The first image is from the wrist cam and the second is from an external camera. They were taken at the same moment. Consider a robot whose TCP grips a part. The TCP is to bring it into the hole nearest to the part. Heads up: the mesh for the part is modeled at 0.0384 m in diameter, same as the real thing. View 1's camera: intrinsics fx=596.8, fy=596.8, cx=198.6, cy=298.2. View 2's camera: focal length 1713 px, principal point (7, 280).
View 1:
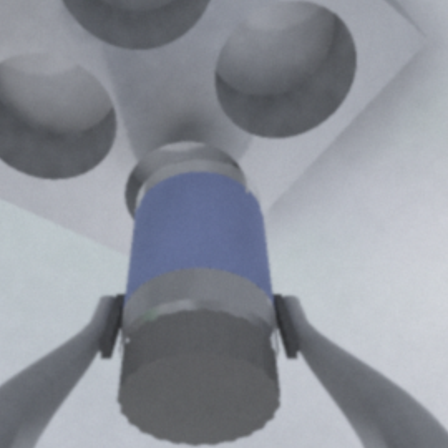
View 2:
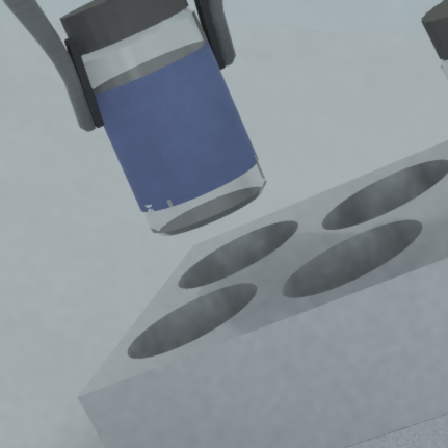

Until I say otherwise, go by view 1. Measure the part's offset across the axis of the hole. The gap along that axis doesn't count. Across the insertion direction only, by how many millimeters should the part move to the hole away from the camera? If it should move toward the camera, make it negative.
+8 mm
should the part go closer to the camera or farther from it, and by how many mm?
farther from the camera, 8 mm
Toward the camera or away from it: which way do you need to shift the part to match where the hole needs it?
Away
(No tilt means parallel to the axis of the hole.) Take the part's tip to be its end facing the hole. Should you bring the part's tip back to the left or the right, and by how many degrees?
The left, 4°
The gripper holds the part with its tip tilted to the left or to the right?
The tip is tilted to the right.
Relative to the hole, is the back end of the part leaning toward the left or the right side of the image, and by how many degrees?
Toward the left side, 4 degrees
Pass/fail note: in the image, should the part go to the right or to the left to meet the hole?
To the left
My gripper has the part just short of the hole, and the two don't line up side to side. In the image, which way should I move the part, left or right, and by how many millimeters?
Left, 4 mm
